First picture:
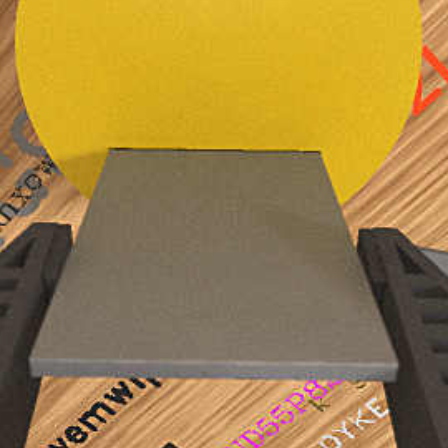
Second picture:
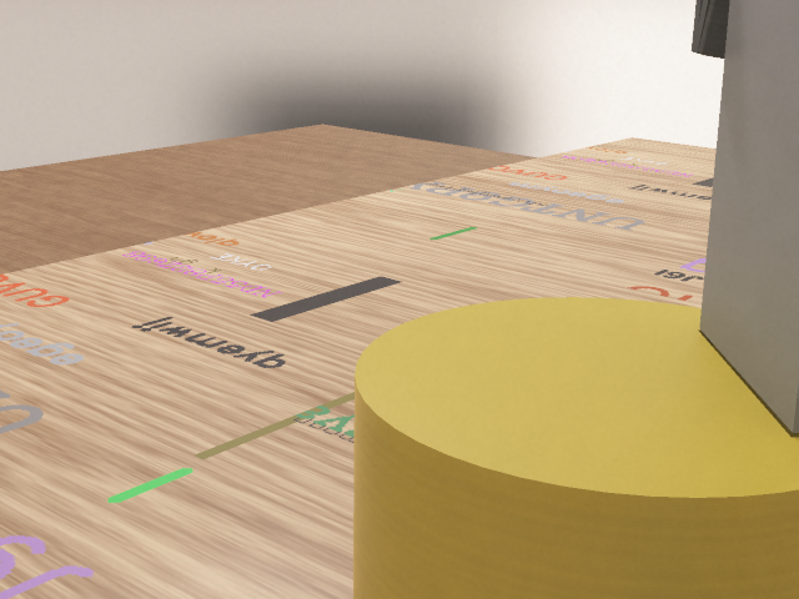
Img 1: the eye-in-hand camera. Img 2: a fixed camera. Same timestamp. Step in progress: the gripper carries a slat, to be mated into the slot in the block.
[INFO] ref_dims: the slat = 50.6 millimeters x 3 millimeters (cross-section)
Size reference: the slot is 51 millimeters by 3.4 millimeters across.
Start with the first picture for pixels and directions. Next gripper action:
It's lined up and straight, so push it straight in.

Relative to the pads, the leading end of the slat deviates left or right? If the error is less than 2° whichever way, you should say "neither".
neither
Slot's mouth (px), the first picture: [214, 156]
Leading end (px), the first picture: [214, 156]
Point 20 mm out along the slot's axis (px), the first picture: [213, 187]
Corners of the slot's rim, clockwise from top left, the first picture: [108, 147], [320, 150], [319, 164], [109, 161]
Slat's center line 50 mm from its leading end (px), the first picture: [214, 249]
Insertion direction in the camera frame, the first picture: [0.01, -0.46, 0.89]
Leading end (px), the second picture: [748, 375]
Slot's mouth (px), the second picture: [748, 377]
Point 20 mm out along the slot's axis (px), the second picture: [761, 265]
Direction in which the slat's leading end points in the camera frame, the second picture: [-0.01, 0.96, 0.29]
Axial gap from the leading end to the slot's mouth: 0.3 mm
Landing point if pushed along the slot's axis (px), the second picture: [748, 377]
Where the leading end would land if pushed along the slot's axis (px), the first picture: [214, 156]
